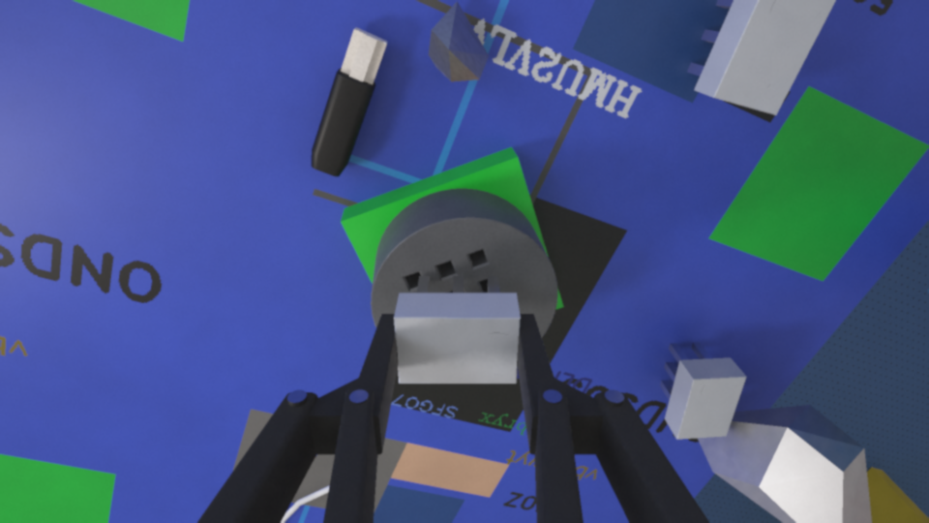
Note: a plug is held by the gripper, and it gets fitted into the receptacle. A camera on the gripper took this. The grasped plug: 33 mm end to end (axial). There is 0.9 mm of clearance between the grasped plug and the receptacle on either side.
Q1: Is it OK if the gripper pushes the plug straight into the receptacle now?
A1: Not yet. Swing the plug's tail end 5° right, pivoting on its leading end. Roll it 19° counterclockwise, as seen from its tail end. Move the plug 2 mm left and 3 mm to the near side. Then push it straight in.
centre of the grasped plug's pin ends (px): (458, 295)
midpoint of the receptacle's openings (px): (452, 284)
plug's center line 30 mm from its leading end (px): (457, 346)
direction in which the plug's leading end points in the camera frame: [0.00, -0.47, 0.88]
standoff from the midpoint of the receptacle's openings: 3 mm
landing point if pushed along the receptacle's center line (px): (458, 291)
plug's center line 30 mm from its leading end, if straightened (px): (466, 346)
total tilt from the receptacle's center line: 5°
